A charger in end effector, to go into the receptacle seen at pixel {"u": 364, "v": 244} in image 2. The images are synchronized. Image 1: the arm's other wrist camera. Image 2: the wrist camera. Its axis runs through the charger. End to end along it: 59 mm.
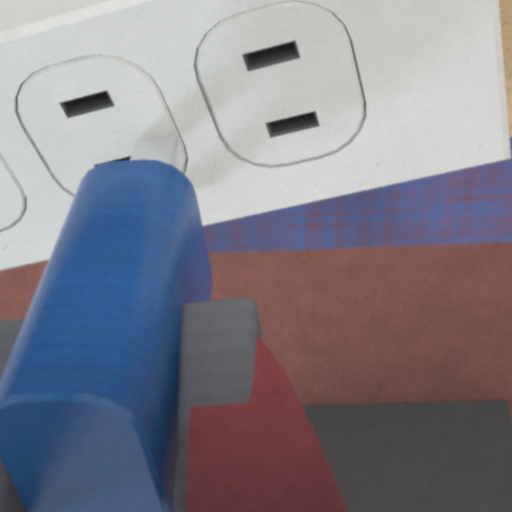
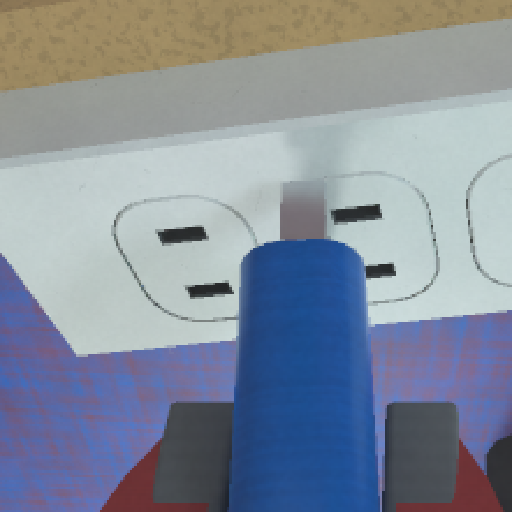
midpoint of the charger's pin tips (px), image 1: (165, 174)
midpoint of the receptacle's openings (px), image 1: (103, 136)
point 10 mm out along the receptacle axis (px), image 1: (96, 179)
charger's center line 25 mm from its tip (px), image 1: (138, 276)
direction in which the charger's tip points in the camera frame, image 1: [0.10, -0.64, 0.76]
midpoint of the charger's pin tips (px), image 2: (308, 211)
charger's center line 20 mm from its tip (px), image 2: (309, 318)
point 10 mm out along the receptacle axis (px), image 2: (362, 288)
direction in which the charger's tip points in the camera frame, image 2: [-0.08, -0.85, 0.53]
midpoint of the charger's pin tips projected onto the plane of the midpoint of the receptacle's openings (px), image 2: (308, 206)
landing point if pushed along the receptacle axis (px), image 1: (166, 168)

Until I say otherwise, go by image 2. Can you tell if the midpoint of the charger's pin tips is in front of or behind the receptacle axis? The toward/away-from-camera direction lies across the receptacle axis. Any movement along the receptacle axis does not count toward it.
in front

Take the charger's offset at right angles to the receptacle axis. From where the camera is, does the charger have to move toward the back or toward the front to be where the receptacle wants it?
back

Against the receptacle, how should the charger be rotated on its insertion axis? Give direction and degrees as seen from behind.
Anticlockwise 9°

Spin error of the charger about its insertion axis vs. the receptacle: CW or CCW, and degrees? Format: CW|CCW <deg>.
CW 9

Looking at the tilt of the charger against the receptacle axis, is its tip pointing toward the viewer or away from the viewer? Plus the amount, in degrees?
toward, 7 deg

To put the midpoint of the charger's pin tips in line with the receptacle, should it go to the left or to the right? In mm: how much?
right, 9.3 mm

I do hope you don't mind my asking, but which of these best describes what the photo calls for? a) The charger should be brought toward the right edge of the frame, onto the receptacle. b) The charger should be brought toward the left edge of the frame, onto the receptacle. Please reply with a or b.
a

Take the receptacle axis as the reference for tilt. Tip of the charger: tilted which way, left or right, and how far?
5° to the left

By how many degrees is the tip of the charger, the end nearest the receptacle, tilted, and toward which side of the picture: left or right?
5° to the left
